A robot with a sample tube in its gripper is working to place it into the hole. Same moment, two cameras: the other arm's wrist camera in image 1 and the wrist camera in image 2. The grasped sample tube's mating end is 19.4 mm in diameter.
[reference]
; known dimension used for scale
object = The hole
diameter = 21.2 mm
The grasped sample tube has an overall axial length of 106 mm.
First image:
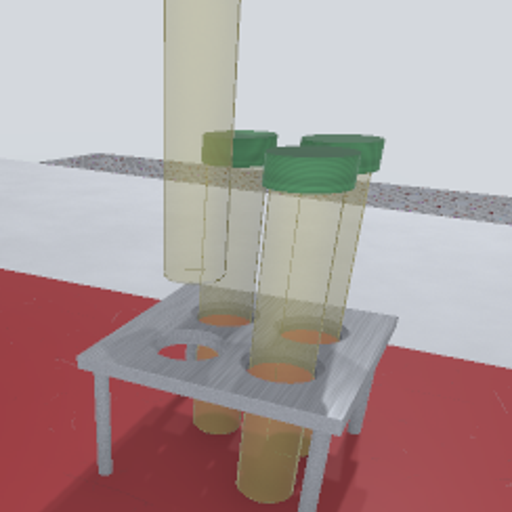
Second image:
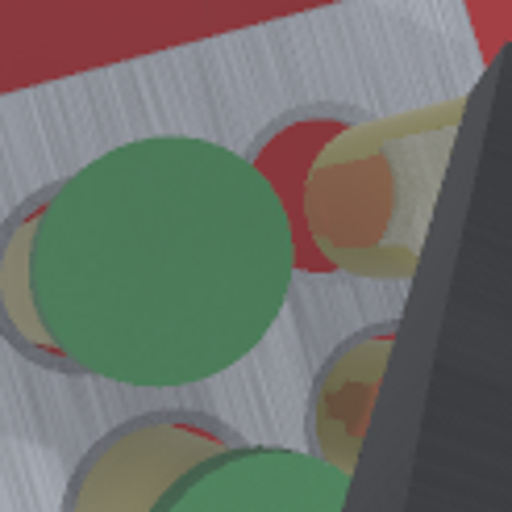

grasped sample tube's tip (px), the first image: (194, 276)
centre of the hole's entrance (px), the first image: (188, 344)
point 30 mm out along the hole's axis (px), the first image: (192, 252)
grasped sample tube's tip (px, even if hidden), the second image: (378, 199)
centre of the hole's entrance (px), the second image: (328, 193)
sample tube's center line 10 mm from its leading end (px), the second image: (405, 195)
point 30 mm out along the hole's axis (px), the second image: (390, 177)
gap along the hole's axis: 21.8 mm
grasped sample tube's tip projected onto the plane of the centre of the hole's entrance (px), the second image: (334, 209)
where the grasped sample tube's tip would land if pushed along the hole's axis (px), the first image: (191, 341)

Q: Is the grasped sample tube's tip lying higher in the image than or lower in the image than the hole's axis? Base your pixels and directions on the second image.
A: lower

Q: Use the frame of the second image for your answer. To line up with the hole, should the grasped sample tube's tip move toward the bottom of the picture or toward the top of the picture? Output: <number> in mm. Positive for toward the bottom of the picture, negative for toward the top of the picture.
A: -2.1

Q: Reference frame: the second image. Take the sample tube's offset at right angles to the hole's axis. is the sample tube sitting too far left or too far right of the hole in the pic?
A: too far right

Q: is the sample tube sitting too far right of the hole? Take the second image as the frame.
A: yes

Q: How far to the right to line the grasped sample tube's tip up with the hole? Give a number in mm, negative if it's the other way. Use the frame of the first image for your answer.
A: -0.8
